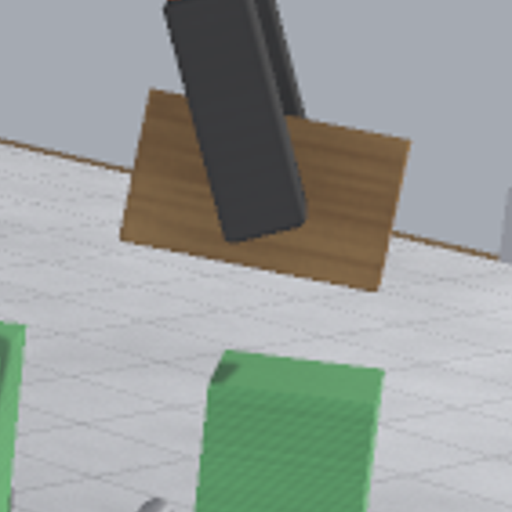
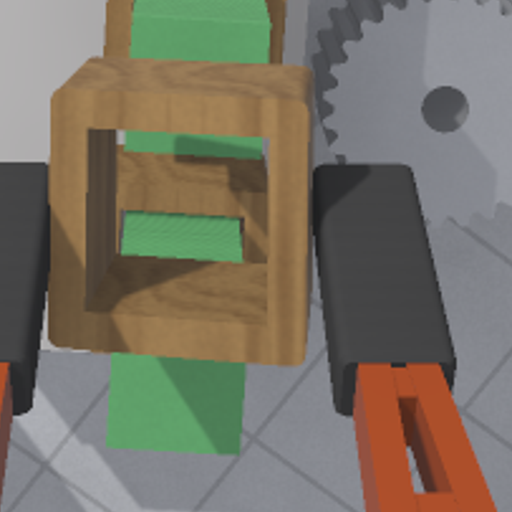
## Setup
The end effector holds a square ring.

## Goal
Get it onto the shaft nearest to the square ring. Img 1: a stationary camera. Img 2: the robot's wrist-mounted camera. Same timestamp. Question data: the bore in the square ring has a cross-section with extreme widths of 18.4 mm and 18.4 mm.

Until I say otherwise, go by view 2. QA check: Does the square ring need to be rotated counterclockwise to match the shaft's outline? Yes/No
No
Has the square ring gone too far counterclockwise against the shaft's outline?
Yes
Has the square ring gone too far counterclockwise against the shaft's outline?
Yes
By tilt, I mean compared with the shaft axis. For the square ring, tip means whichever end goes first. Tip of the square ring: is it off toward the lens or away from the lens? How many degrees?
Away from the lens, 6°
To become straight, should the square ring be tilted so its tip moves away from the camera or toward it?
It should be tilted so its tip moves toward the camera.
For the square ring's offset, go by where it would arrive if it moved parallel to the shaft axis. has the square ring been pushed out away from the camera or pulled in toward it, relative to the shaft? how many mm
pushed out away from the camera, 6.3 mm
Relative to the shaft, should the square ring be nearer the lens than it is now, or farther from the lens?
Nearer
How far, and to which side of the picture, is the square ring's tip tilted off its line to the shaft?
8° to the right
